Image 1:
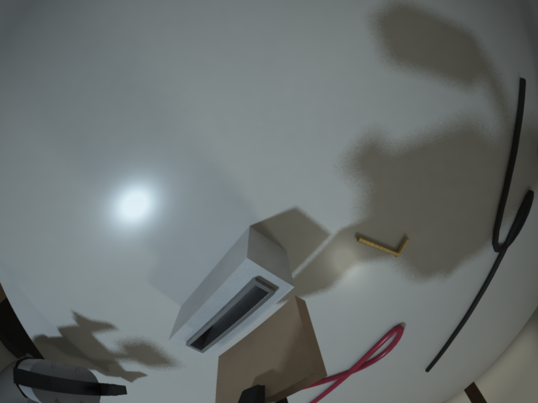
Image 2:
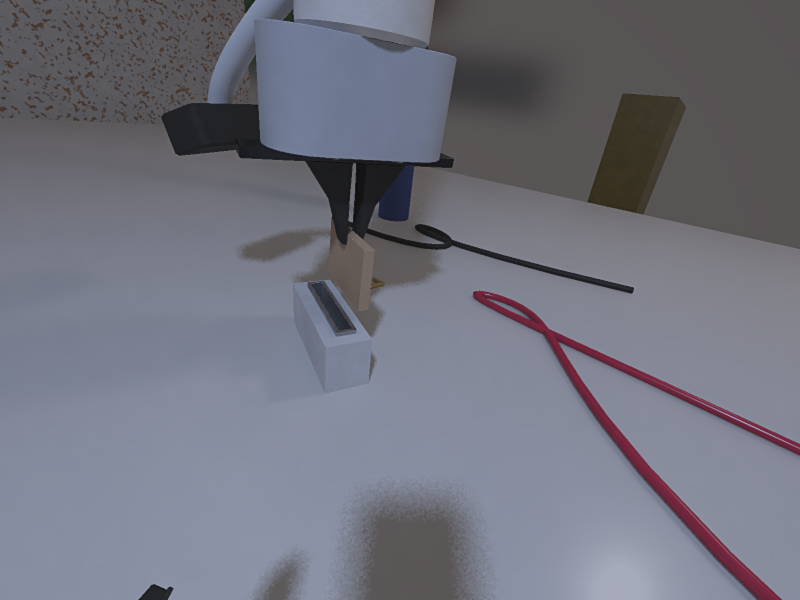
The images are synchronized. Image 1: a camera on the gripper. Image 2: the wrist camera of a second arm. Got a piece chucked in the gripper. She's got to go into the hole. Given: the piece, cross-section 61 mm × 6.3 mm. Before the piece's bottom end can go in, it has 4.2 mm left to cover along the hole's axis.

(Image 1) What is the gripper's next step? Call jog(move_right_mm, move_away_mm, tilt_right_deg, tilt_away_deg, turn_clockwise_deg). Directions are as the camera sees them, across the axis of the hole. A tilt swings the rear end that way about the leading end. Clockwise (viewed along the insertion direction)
jog(-16.4, 0.1, -2, -1, 0)
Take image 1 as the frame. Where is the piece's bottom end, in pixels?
(256, 333)
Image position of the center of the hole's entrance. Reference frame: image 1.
(223, 324)
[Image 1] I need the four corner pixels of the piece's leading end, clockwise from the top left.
(218, 355), (294, 294), (305, 300), (228, 359)
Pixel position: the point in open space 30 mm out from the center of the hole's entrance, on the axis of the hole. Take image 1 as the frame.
(216, 375)
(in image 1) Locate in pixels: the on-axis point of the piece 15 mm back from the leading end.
(258, 358)
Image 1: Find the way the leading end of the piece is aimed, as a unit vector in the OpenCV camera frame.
[-0.08, -0.33, 0.94]
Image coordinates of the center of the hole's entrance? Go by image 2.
(329, 303)
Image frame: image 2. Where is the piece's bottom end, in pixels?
(346, 289)
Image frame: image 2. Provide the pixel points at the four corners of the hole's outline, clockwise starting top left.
(310, 283), (321, 282), (352, 328), (339, 330)
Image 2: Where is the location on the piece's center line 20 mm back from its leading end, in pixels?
(348, 260)
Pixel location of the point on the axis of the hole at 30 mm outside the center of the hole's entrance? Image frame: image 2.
(330, 258)
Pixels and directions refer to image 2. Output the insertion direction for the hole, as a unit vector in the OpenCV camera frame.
[-0.11, 0.89, 0.44]
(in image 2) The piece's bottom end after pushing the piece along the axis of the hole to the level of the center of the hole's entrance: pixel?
(346, 294)
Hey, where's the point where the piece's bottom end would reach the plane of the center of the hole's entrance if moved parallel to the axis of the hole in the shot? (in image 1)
(256, 327)
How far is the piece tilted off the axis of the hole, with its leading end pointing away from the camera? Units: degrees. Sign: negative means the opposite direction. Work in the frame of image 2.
-1.4
